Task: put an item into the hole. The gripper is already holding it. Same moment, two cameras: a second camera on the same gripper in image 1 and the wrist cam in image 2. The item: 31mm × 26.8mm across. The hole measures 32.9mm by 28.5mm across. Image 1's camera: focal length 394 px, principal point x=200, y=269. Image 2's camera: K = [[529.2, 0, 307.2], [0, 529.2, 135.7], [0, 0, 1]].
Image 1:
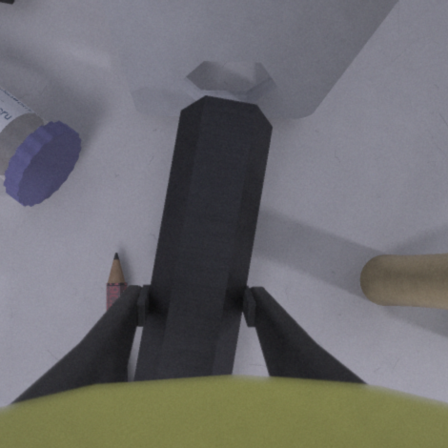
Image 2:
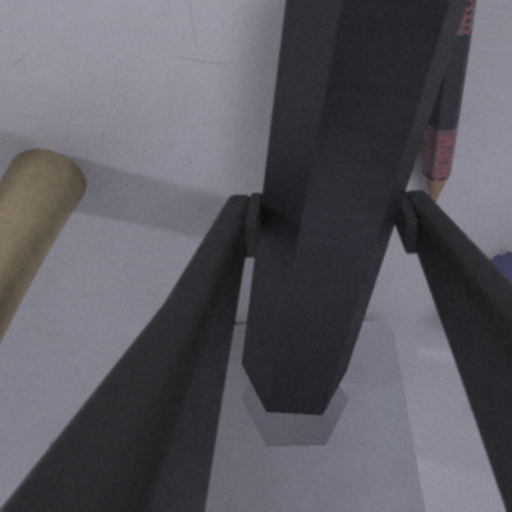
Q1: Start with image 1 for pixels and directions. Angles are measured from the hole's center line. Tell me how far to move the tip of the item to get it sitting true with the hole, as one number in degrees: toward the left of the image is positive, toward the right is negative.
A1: 9°

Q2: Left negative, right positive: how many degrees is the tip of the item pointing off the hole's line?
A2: 9°

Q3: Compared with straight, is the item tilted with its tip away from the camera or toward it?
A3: It's tilted with its tip away from the camera.

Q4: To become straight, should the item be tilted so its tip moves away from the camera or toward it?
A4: It should be tilted so its tip moves toward the camera.

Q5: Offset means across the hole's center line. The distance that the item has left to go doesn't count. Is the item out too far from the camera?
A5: Yes
